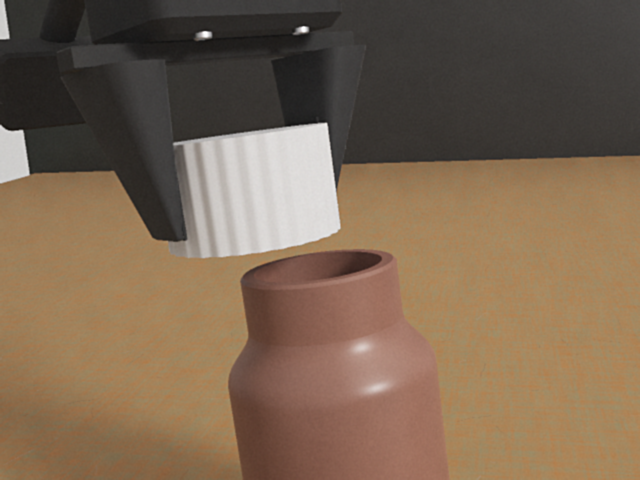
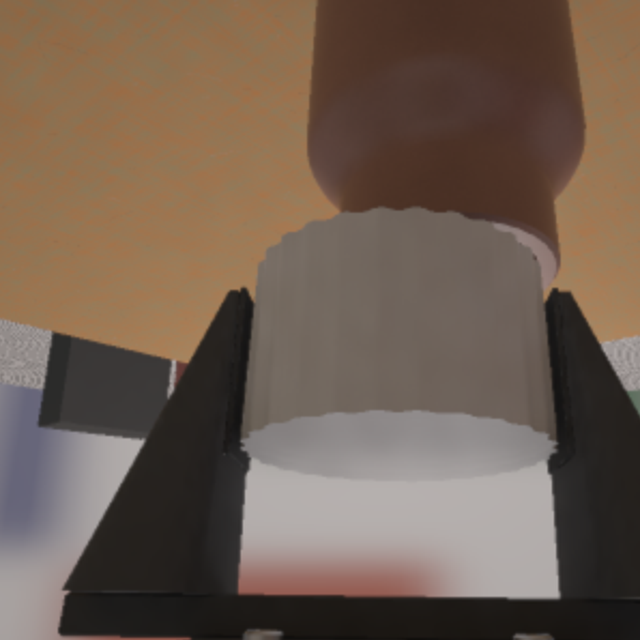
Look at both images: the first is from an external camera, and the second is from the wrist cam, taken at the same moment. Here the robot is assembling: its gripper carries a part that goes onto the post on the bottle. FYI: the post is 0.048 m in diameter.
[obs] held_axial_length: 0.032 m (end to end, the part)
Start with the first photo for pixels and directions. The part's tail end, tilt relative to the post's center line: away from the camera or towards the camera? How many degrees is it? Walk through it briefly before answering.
If it were straight, the part would be seen about 81° from end-on
It's seen about 81° from end-on
Its tail end leans 81 - 81 = 0°
Answer: 0 degrees
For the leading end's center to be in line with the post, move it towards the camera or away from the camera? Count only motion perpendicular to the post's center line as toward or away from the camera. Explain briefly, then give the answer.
The first photo: leading end at (255, 238), post at (317, 265)
The second photo: leading end at (398, 286), post at (447, 277)
Let g be the gap along the axis, d the offset away from the first photo's camera, and s the offset to the right in the first photo
s ≈ -17.8 mm
In the first photo it looks 11.1 mm out along the axis: 0.98 g + 0.2 d + 0.01 s = 11.1
In the second photo it looks -9.3 mm across the axis (right is positive): 0.66 d + 0.75 s = -9.3
Solving: g = 10.3 mm, d = 6.1 mm
Answer: towards
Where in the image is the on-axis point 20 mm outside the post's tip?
(309, 201)
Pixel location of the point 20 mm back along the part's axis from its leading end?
(245, 174)
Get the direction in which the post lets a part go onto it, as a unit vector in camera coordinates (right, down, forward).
[0.13, 0.98, 0.17]
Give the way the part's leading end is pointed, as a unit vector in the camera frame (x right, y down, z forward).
[0.13, 0.98, 0.17]
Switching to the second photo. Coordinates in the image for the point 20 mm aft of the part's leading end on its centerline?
(398, 387)
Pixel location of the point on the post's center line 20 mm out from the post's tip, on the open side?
(450, 364)
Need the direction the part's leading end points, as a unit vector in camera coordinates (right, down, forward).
[0.01, -0.92, 0.39]
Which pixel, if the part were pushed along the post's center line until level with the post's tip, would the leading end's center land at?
(398, 240)
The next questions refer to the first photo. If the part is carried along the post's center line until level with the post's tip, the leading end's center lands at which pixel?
(260, 270)
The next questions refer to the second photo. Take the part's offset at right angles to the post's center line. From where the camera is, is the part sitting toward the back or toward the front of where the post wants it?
front
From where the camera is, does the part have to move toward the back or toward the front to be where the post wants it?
back
